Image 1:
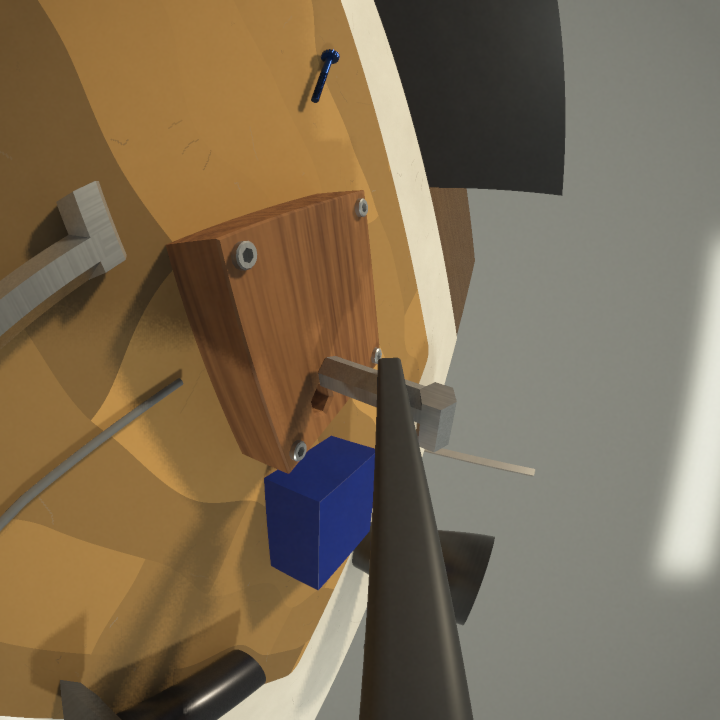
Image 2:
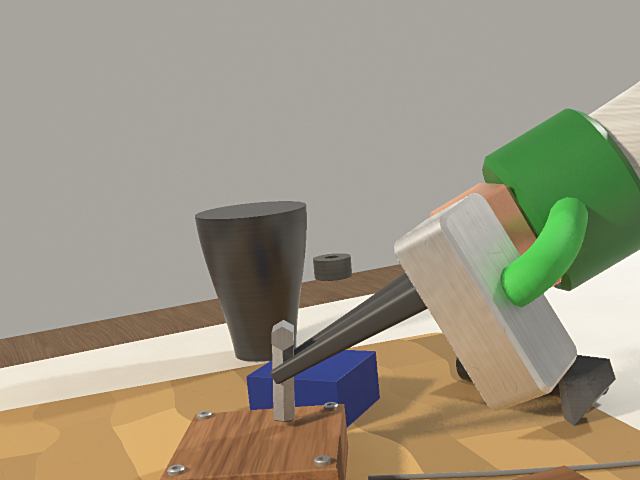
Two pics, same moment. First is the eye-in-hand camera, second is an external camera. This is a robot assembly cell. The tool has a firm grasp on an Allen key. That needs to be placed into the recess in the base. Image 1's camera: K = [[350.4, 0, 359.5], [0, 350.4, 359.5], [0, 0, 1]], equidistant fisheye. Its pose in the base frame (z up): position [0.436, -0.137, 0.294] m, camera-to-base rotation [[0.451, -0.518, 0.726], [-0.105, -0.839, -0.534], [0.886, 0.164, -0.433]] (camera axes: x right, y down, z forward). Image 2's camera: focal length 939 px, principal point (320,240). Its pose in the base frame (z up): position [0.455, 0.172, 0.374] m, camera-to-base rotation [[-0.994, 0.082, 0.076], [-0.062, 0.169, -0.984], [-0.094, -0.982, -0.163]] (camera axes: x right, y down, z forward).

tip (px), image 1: (326,370)
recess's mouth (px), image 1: (322,398)
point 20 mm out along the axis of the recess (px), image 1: (381,413)
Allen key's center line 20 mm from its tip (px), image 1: (387,392)
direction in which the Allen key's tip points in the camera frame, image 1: [-0.86, -0.28, 0.43]
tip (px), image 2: (284,419)
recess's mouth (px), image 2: (289,416)
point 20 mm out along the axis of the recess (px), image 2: (284,371)
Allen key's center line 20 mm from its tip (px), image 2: (283,371)
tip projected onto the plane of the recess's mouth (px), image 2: (285,426)
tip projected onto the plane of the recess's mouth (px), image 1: (317,368)
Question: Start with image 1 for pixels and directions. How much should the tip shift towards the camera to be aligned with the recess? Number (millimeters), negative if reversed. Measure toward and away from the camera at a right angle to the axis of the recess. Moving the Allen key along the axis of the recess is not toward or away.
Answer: -7.1
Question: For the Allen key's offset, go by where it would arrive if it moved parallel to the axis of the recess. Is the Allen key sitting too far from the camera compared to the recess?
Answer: No
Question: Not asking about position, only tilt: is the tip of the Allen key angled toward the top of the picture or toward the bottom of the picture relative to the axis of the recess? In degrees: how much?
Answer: 7° up
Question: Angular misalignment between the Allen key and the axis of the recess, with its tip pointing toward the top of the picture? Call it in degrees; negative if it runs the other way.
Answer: +7
